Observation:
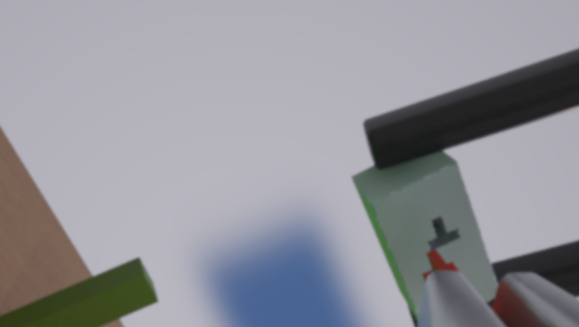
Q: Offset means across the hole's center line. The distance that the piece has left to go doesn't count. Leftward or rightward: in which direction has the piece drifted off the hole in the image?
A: Leftward
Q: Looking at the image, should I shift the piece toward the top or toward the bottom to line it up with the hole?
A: Shift it toward the top of the image.
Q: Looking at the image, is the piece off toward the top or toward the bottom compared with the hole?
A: It's off toward the bottom of the image.
